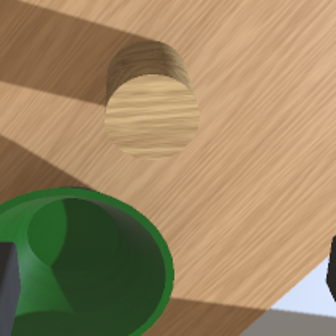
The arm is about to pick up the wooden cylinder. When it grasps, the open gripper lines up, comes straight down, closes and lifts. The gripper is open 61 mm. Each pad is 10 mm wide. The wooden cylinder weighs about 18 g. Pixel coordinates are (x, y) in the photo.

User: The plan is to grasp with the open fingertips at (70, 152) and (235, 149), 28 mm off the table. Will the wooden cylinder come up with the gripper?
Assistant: No.
